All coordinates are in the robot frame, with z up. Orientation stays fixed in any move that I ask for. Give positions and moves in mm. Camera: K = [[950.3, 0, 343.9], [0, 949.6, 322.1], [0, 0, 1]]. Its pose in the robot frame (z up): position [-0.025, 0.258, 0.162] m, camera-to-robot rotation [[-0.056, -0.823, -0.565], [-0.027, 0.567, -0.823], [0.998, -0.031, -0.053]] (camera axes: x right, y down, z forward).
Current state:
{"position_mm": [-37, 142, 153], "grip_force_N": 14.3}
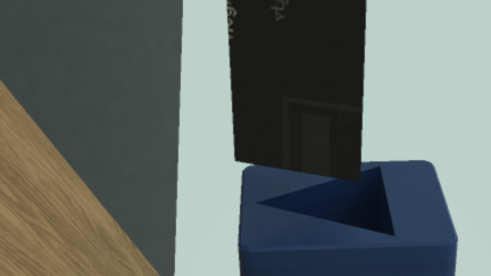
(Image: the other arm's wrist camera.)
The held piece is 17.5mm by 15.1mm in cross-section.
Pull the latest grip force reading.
14.3 N

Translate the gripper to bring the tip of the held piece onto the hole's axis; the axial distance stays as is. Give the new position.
[-37, 140, 157]
